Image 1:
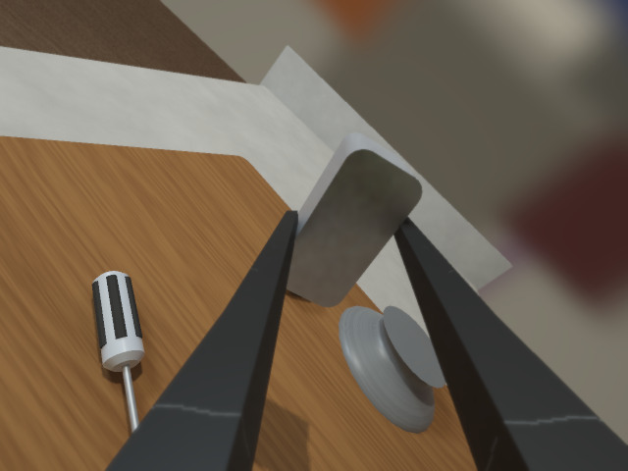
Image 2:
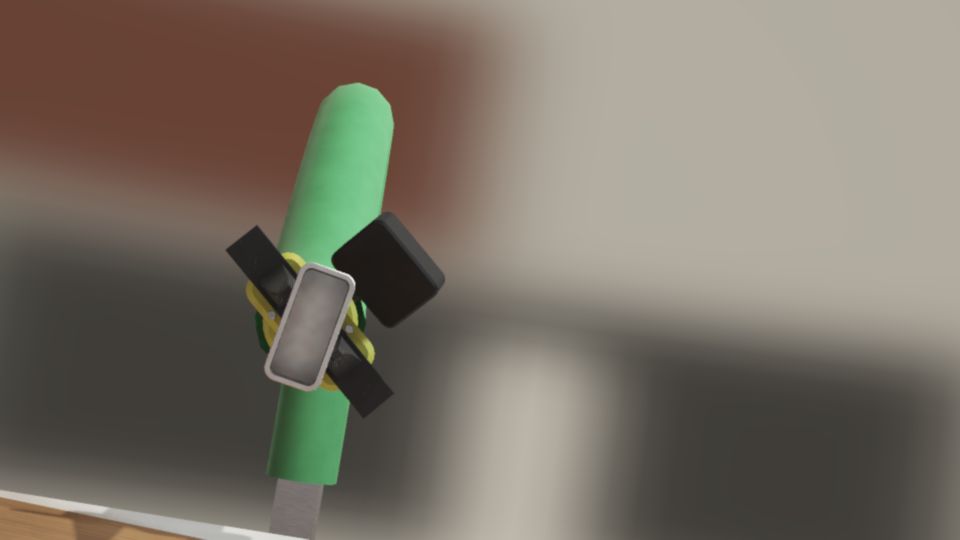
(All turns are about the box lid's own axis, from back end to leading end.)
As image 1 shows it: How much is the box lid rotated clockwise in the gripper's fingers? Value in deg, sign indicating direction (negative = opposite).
+31.1
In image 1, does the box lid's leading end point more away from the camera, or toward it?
Away
